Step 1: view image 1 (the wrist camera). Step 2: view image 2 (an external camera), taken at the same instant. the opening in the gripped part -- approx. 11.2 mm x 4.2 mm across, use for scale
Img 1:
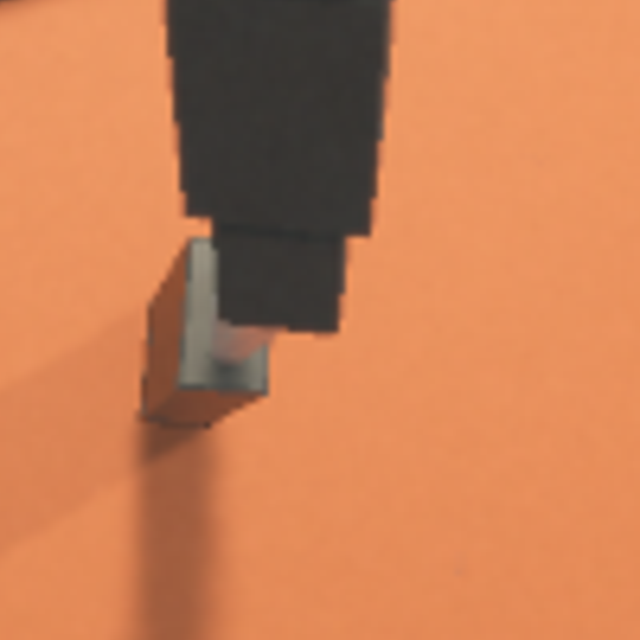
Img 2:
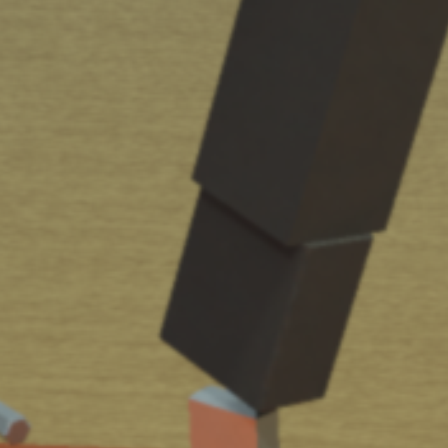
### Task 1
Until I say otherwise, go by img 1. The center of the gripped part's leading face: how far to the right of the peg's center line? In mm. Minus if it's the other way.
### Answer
0.1
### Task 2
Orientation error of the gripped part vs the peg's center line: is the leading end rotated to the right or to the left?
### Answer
Right
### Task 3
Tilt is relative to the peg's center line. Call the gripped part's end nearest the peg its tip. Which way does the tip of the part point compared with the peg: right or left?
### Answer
Right
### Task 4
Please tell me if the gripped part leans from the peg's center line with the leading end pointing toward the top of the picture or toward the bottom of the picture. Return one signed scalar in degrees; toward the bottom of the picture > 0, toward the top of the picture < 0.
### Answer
16
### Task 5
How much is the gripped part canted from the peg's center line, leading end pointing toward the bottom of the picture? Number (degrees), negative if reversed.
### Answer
16
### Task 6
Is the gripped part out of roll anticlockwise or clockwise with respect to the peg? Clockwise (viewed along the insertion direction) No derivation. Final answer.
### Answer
Clockwise
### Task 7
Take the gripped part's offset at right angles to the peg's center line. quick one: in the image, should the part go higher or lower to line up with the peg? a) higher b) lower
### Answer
b
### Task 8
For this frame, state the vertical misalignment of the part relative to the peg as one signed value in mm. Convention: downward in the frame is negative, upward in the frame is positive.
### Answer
+1.5 mm
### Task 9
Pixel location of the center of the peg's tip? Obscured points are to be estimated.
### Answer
[284, 257]
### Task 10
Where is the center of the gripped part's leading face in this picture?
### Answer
[290, 236]
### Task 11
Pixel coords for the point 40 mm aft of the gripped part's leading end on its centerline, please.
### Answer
[288, 39]
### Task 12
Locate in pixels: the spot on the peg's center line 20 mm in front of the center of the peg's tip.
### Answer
[308, 232]
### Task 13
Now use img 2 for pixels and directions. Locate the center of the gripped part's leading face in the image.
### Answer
[240, 368]
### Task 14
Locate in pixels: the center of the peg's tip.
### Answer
[232, 396]
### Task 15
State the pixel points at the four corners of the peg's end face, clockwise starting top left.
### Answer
[198, 390], [211, 385], [267, 402], [255, 408]
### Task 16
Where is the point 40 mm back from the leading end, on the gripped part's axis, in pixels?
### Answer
[332, 58]
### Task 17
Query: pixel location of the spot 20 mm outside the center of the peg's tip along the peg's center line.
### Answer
[227, 236]
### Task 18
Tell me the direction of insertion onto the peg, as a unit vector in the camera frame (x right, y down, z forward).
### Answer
[0.00, 0.95, 0.32]
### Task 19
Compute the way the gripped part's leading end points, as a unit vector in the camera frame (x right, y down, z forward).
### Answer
[-0.30, 0.88, 0.36]
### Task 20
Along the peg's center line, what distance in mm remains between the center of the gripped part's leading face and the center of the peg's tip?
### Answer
4.0 mm
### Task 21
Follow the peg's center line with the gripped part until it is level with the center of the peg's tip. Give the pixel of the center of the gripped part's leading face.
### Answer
[241, 399]
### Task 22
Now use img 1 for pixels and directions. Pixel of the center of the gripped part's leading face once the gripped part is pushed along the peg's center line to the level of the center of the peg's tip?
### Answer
[285, 241]
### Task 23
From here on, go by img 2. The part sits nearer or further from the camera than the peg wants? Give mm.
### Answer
Nearer, 1.0 mm.
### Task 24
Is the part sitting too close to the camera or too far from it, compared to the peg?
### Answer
Too close
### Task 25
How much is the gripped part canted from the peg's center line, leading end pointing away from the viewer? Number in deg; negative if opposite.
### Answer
6
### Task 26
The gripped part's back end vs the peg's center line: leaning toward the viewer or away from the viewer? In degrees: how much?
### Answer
Toward, 6 degrees
